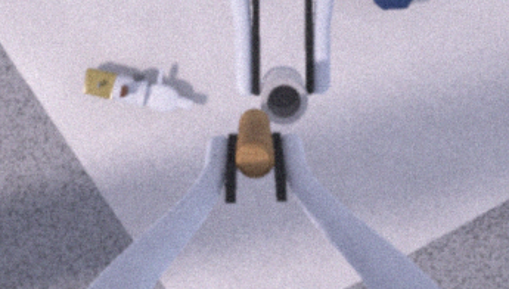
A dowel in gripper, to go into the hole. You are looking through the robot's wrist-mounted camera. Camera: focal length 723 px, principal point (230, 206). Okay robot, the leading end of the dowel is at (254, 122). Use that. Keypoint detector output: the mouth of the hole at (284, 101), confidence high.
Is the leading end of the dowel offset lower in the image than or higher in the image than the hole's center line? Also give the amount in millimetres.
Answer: Lower, 5.1 mm
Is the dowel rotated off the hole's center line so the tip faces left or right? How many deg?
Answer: Left, 1.3°
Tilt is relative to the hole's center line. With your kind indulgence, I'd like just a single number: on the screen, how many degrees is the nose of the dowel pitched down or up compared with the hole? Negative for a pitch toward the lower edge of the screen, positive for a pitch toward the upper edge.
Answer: -1.5°
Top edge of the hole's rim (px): (284, 84)
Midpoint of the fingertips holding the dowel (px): (254, 141)
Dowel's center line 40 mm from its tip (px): (255, 158)
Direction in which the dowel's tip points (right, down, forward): [0.03, -0.29, 0.96]
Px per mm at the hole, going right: 3.8
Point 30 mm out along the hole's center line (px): (286, 126)
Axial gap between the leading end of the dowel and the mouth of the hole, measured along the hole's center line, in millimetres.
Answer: Unclear when looking along the axis: probably 0 to 12 mm. A look from the side would help.
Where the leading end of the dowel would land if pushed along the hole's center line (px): (254, 120)
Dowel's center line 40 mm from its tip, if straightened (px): (250, 163)
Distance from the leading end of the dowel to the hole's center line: 9.2 mm
